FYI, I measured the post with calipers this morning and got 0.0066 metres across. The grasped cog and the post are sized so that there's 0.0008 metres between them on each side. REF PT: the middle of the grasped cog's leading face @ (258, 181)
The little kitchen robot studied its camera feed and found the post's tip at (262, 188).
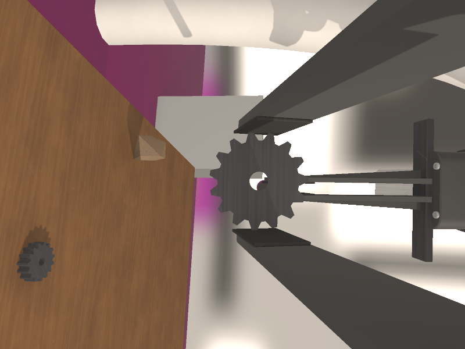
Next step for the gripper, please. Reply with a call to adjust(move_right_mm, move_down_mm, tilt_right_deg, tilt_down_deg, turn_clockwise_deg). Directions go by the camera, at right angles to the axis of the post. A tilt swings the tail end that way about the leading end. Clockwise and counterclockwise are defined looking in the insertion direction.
adjust(-0.3, 4.4, 0, 0, 0)
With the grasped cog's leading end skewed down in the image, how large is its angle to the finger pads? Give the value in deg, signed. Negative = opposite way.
0.0
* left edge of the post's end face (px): (257, 188)
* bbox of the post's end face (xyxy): [257, 183, 268, 193]
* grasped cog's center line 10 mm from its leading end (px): (257, 181)
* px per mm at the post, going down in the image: 1.6
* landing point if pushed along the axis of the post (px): (263, 181)
